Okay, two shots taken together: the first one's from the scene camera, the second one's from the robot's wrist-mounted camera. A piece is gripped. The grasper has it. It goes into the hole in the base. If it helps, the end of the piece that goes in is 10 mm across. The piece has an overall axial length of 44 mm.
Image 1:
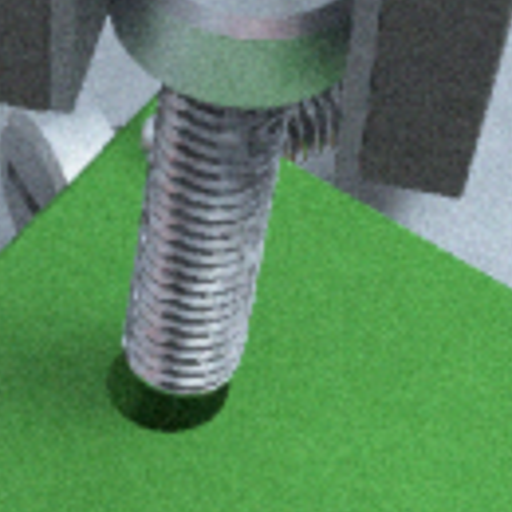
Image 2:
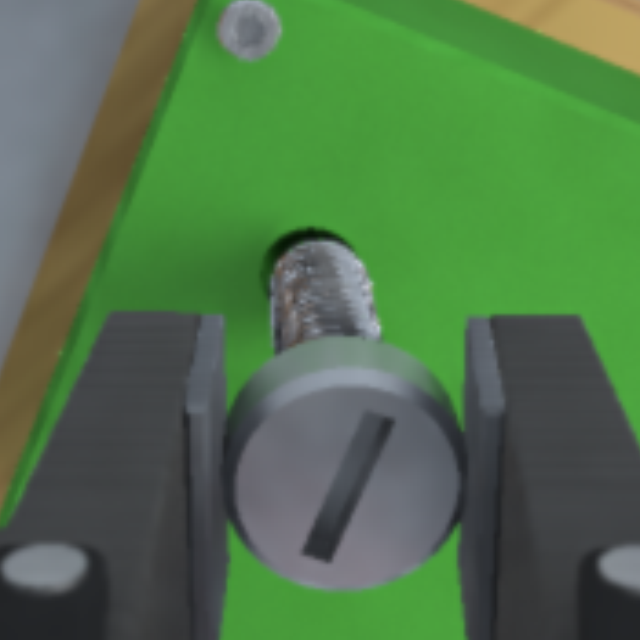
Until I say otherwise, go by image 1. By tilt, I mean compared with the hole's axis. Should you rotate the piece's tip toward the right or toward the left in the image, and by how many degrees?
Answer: Toward the right, 3.7°
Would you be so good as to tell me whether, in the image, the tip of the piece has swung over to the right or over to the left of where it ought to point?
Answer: It has swung 3.7° over to the left.
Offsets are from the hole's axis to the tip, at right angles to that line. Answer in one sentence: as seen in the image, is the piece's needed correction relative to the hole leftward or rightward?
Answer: Its needed correction is leftward.
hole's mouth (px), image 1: [168, 383]
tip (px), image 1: [182, 350]
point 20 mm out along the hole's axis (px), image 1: [179, 211]
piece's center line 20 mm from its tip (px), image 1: [211, 176]
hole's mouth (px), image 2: [311, 275]
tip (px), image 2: [319, 285]
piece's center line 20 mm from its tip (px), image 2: [330, 364]
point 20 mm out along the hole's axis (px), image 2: [306, 352]
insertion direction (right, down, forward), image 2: [-0.02, -0.37, 0.93]
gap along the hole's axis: 4 mm
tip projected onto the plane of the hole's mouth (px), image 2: [320, 272]
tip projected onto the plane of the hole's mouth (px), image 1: [179, 382]
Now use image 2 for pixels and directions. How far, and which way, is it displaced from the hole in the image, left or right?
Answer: 1 mm right
